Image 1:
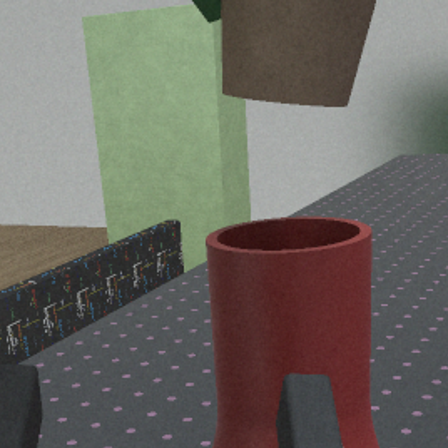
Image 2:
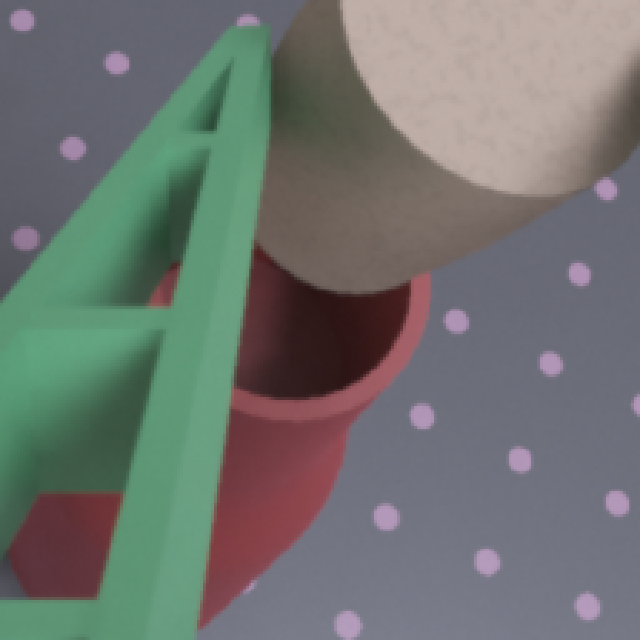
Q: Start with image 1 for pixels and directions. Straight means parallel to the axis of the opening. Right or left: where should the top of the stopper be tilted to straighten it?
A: left
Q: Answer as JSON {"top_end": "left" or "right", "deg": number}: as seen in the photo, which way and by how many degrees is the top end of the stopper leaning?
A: {"top_end": "right", "deg": 9}
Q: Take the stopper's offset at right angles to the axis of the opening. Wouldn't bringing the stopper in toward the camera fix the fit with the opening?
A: Yes
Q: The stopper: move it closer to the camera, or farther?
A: Closer
